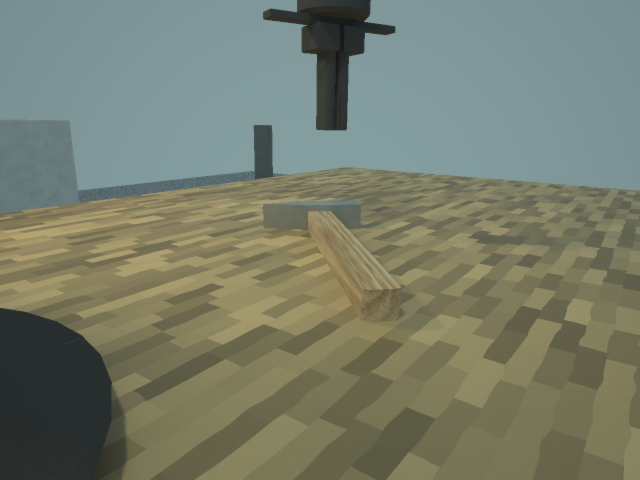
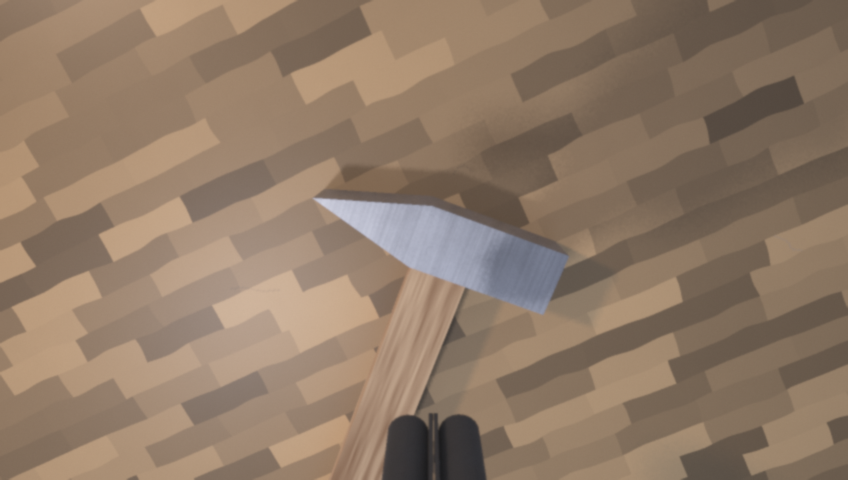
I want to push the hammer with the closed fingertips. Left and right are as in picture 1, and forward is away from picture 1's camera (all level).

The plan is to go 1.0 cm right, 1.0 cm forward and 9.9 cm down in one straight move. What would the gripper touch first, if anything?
The hammer
